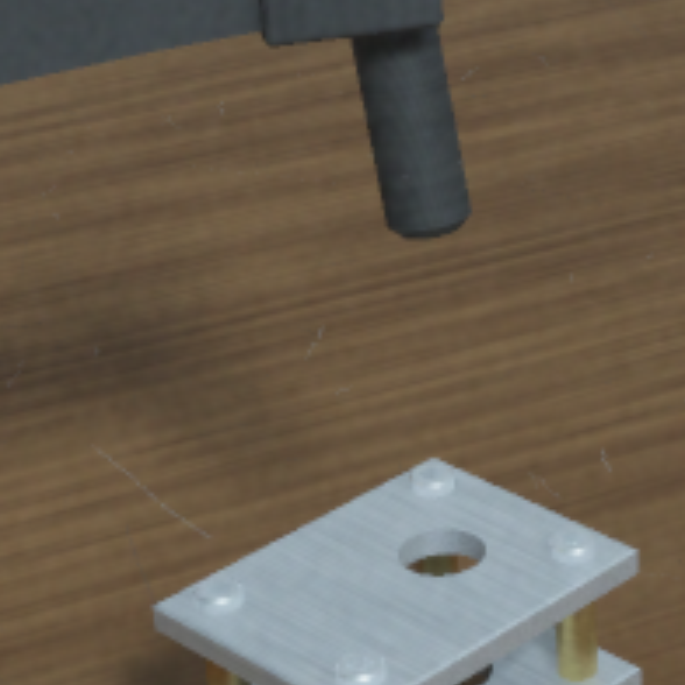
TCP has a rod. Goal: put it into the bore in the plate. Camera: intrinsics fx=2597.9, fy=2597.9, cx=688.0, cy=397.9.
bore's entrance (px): x=441, y=552
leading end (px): x=431, y=230
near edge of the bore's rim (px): x=443, y=575
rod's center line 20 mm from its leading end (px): x=397, y=52
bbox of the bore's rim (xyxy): [397, 529, 485, 575]
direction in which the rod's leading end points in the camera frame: [0.15, 0.93, 0.33]
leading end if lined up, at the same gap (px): x=418, y=206
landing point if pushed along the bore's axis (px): x=454, y=581
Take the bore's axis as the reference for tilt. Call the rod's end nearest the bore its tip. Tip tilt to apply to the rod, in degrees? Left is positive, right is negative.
+6.7°
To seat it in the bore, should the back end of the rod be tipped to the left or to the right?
right
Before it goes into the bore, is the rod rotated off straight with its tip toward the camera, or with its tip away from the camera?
It's rotated with its tip toward the camera.
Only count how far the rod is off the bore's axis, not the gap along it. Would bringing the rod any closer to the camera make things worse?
Yes
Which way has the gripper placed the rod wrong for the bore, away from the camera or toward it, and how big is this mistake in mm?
Toward the camera, 6.6 mm.
